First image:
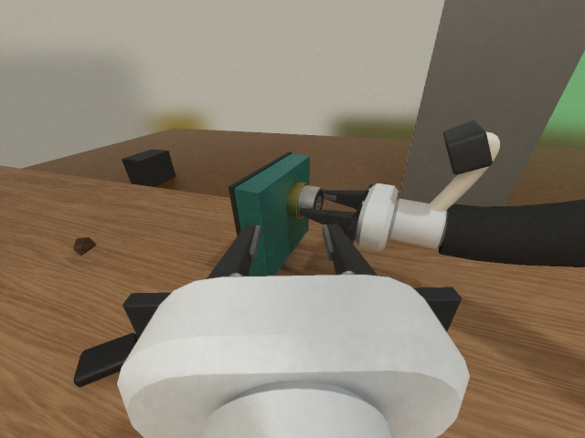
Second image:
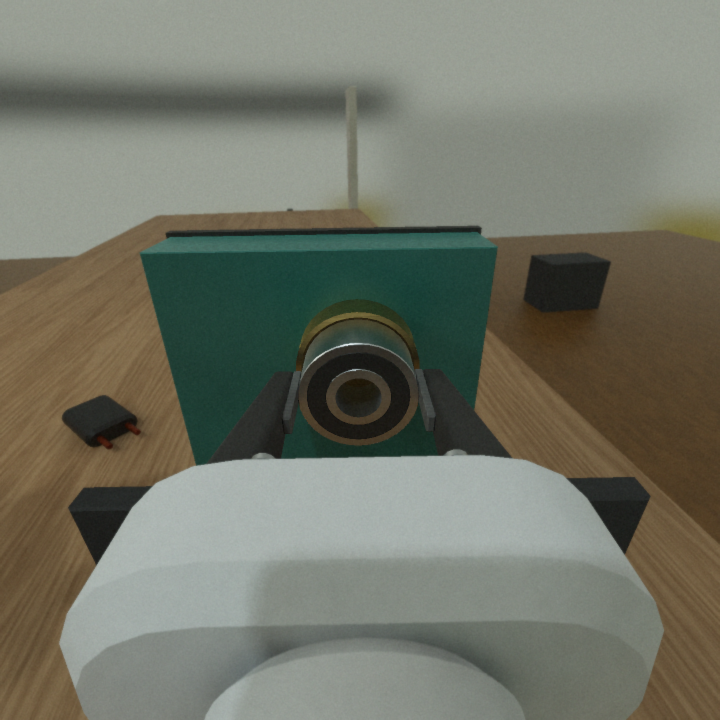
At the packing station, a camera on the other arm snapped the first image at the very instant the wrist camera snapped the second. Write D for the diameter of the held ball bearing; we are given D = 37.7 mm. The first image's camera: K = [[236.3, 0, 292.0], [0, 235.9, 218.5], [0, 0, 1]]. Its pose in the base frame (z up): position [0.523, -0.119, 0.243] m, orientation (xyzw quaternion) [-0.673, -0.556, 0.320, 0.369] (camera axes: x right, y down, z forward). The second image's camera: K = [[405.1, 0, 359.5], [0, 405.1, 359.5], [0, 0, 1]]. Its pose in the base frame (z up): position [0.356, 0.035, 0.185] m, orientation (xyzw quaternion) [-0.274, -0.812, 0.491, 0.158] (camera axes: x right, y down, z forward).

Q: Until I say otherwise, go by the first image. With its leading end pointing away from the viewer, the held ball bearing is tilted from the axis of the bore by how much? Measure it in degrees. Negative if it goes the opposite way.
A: 0
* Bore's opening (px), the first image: [303, 201]
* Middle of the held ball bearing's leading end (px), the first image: [304, 201]
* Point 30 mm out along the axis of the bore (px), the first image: [328, 206]
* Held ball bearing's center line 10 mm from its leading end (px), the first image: [312, 202]
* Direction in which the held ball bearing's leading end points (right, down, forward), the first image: [-0.90, -0.21, 0.38]
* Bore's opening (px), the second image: [357, 370]
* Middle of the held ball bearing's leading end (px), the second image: [358, 369]
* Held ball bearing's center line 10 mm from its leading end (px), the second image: [358, 384]
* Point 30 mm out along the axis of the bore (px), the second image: [358, 421]
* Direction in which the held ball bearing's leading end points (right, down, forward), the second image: [-0.01, -0.47, 0.88]
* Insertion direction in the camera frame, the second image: [-0.01, -0.47, 0.88]
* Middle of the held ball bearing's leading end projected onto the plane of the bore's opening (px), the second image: [358, 369]
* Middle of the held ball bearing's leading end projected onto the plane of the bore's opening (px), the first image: [303, 200]
